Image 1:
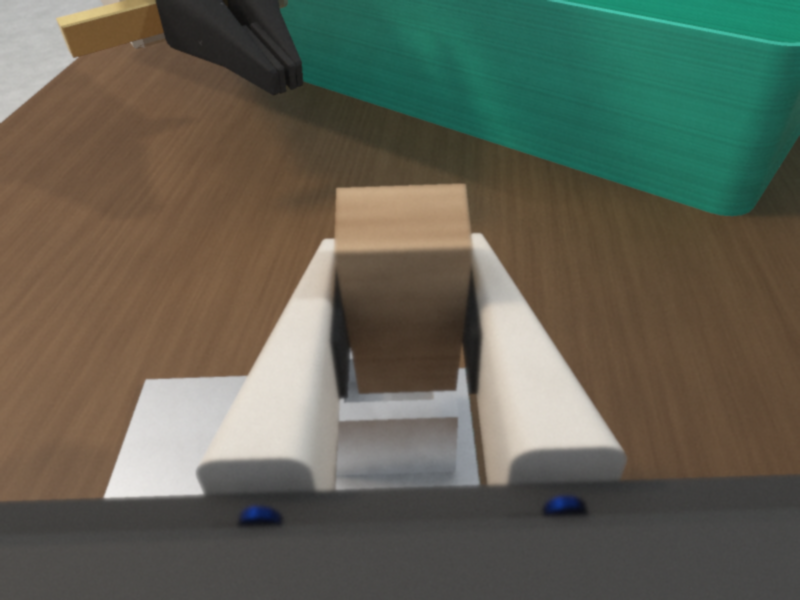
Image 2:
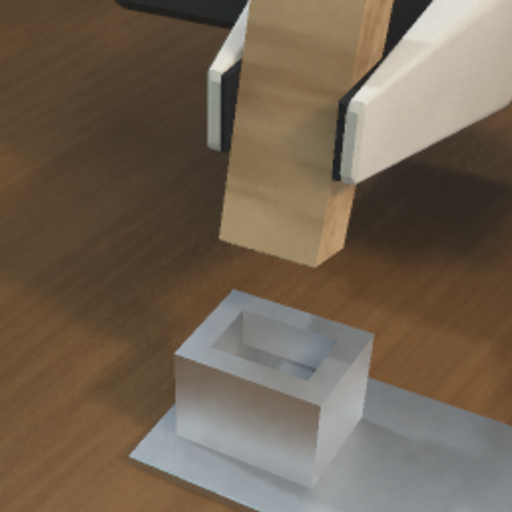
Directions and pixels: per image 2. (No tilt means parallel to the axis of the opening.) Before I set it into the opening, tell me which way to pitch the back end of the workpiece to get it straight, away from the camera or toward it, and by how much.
Toward the camera by 13°
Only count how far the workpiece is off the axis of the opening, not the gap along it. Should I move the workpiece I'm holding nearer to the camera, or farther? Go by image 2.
I should move it nearer.
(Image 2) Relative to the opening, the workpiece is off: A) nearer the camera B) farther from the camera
B
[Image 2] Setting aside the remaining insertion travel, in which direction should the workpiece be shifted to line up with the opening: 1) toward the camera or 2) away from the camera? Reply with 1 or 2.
1
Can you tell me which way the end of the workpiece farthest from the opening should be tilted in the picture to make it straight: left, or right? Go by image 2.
Left
